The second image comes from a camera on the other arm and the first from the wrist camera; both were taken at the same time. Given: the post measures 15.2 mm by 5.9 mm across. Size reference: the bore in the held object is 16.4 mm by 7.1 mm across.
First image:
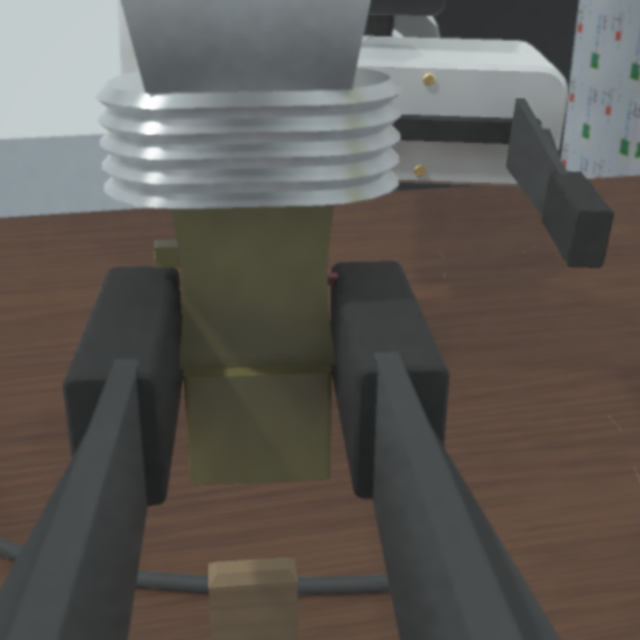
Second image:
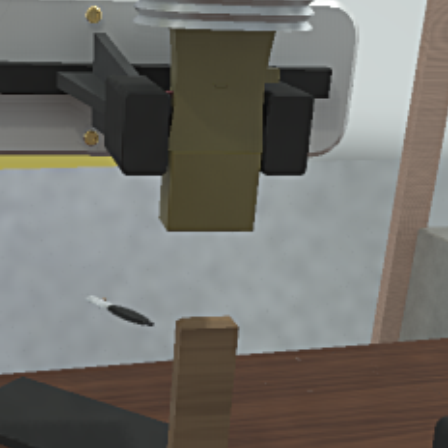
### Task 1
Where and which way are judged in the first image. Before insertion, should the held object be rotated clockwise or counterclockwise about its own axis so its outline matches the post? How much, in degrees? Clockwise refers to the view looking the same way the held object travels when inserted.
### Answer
counterclockwise, 3°
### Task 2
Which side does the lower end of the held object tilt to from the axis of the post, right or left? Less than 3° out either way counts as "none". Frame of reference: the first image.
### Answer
none
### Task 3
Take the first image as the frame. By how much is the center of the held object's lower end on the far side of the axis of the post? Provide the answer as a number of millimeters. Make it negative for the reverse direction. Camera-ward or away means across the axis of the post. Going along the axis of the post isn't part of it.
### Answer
-2.9
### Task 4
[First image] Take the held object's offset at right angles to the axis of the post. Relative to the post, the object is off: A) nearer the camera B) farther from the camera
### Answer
A
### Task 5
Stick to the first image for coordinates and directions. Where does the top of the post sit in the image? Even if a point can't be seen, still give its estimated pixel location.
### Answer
(252, 565)
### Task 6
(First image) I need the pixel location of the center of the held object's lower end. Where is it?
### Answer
(260, 460)
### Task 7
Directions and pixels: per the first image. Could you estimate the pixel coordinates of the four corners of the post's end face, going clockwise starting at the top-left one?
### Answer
(216, 562), (286, 557), (288, 569), (216, 574)
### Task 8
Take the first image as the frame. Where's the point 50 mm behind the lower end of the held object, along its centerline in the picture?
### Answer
(251, 151)
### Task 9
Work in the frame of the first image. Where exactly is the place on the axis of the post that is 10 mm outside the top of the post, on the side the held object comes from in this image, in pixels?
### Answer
(250, 518)
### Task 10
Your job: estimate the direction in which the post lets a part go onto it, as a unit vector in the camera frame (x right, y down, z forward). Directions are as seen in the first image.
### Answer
[0.01, 0.93, 0.37]
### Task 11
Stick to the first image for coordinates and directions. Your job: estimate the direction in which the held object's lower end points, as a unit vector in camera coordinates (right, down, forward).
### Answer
[0.01, 0.93, 0.36]
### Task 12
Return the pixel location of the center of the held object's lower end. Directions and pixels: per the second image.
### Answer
(205, 225)
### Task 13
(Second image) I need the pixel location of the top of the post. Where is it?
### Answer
(207, 318)
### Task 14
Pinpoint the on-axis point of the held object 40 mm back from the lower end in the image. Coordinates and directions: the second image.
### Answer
(220, 52)
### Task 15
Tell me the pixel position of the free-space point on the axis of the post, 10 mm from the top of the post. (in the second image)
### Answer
(210, 281)
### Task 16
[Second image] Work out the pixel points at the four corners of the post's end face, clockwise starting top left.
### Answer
(183, 317), (229, 316), (232, 320), (185, 321)
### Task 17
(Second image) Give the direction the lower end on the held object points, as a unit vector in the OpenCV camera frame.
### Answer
[-0.04, 0.89, 0.46]
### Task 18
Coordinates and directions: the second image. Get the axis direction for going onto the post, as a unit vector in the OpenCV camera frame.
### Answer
[-0.03, 0.89, 0.45]
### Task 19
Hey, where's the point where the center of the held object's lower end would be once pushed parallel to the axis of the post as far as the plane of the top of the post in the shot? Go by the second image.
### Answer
(198, 314)
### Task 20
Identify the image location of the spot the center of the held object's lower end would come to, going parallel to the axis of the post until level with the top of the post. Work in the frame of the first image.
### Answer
(263, 577)
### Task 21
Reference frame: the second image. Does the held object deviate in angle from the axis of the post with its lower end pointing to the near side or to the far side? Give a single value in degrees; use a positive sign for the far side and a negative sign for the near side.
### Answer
+1
